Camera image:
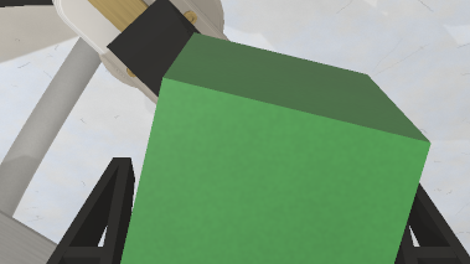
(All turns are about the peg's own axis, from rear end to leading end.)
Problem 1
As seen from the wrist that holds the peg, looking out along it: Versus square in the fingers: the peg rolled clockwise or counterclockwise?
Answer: Clockwise
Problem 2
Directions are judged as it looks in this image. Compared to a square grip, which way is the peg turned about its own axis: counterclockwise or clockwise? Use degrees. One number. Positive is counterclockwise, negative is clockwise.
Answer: -15
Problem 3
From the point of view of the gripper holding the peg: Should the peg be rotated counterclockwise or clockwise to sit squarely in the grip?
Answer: Counterclockwise
